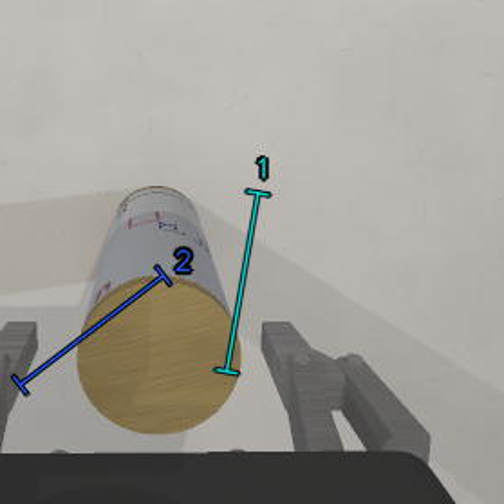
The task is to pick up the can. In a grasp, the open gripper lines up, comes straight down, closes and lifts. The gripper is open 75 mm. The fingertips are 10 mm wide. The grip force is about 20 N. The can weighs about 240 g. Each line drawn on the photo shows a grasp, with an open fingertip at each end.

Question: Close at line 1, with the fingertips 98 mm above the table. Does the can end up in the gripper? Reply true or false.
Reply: false
